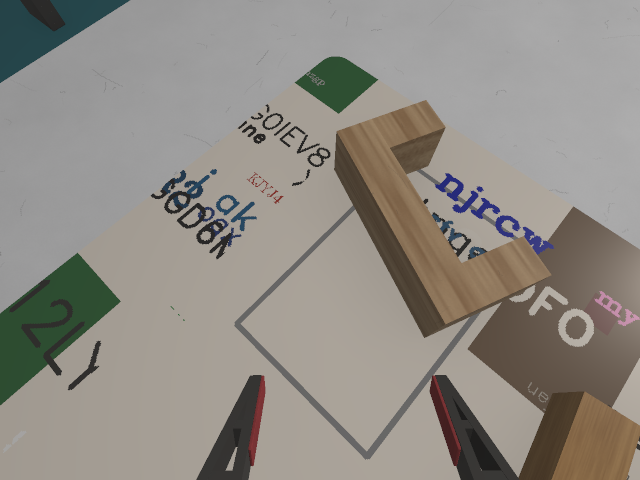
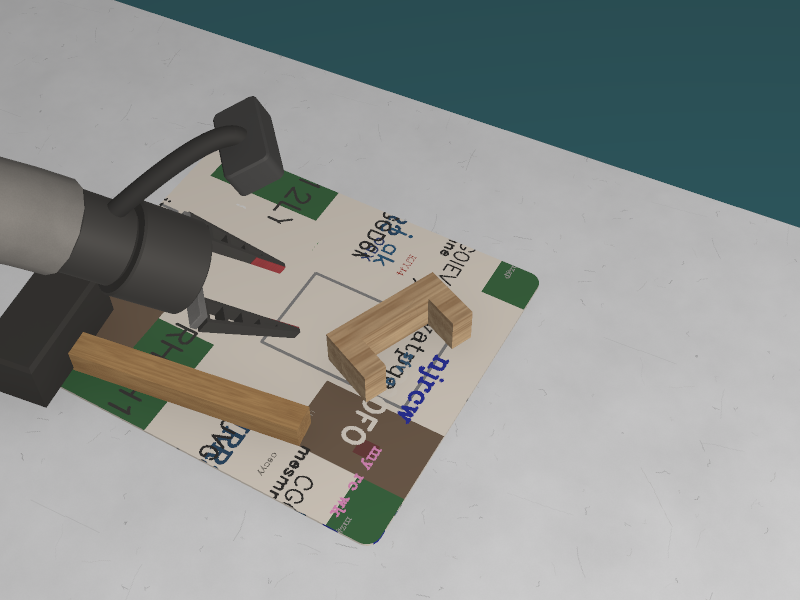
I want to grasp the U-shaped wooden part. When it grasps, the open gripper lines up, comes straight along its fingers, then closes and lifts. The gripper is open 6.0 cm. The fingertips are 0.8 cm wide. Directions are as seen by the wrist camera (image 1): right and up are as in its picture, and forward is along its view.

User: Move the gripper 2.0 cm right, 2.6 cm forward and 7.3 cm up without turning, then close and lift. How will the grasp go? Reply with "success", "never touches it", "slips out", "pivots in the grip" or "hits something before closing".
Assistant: never touches it
